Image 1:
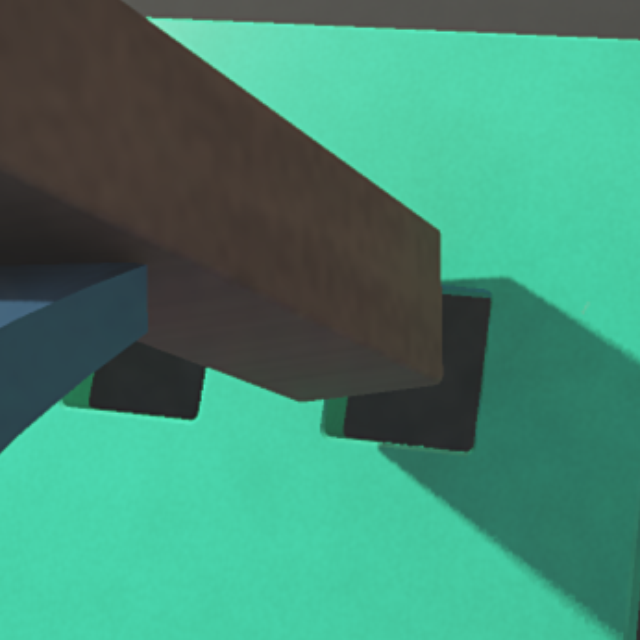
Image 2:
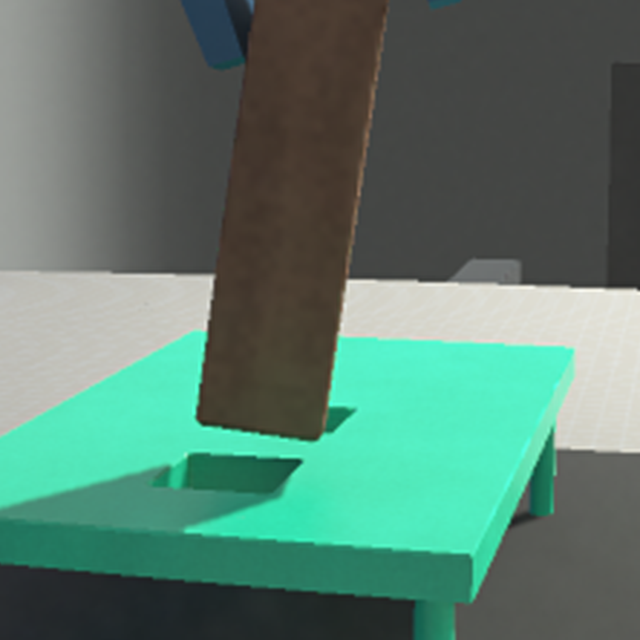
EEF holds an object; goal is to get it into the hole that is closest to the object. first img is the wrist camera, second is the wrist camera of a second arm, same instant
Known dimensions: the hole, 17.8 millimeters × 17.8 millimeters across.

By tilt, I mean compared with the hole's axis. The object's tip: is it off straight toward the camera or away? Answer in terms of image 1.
Toward, by 9°.
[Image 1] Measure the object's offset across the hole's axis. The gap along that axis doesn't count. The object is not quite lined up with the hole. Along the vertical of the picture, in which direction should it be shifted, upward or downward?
Downward
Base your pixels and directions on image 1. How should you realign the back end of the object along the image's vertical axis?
Tilt it down
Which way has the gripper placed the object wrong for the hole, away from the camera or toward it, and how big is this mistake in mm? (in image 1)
Away from the camera, 3.3 mm.
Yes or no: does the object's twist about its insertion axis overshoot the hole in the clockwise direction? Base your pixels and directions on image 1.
No
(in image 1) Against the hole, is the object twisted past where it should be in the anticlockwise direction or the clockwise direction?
anticlockwise
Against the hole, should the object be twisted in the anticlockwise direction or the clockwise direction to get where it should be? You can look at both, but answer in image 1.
clockwise
